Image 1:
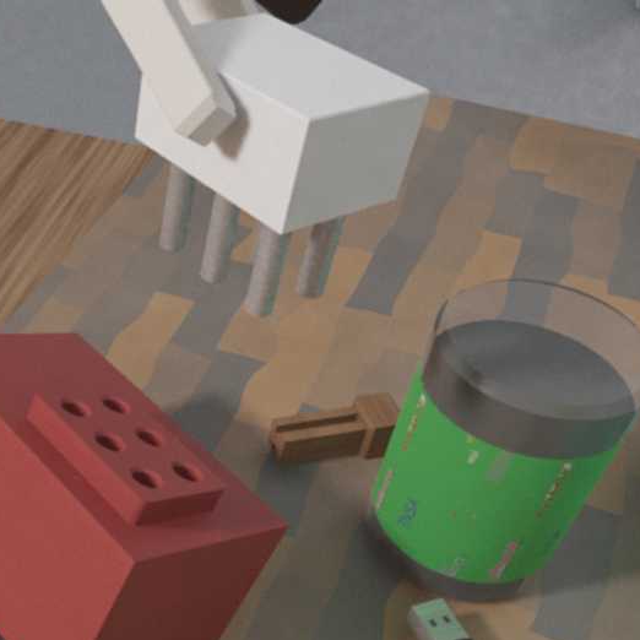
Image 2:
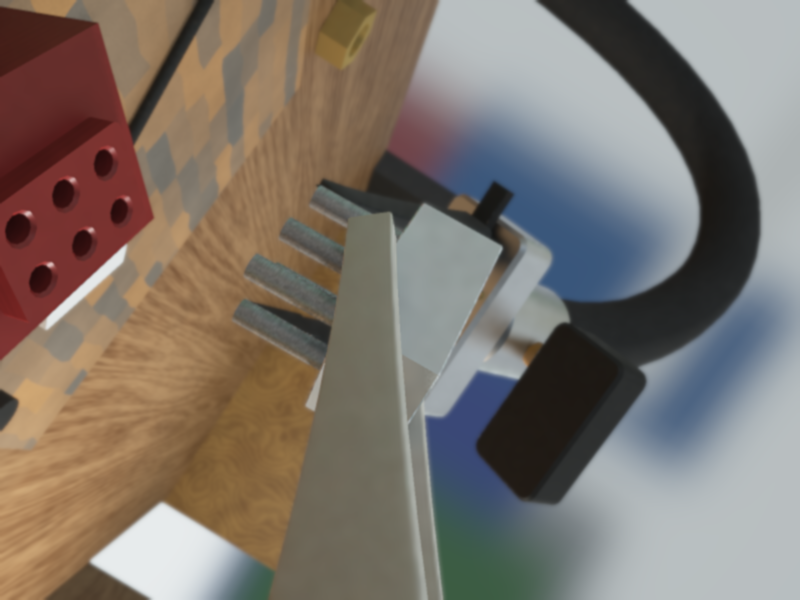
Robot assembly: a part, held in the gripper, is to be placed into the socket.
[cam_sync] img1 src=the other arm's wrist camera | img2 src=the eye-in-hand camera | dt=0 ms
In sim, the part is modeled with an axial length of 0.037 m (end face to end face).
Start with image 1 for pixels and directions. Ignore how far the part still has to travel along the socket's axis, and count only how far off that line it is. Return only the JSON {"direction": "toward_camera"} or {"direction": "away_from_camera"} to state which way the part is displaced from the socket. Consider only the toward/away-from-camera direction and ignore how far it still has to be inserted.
{"direction": "toward_camera"}
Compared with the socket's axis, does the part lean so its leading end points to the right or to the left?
right
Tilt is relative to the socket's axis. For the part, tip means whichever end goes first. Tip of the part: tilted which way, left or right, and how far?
13° to the right
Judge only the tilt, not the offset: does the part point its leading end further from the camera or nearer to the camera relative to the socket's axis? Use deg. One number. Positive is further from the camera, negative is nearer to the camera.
15
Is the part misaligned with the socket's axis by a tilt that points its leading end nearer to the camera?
no
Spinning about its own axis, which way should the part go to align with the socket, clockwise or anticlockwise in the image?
It should go anticlockwise.
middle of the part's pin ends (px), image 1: (239, 267)
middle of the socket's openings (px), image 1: (130, 438)
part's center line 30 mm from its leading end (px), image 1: (275, 102)
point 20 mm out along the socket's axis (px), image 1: (169, 356)
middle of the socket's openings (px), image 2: (75, 219)
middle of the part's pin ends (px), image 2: (278, 251)
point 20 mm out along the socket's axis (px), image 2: (161, 242)
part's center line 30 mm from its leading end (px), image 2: (417, 329)
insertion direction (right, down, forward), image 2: [-0.93, -0.24, 0.26]
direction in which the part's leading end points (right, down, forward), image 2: [-0.87, -0.49, 0.04]
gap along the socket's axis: 42 mm
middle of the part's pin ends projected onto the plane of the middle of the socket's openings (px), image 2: (93, 204)
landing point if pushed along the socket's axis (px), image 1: (147, 454)
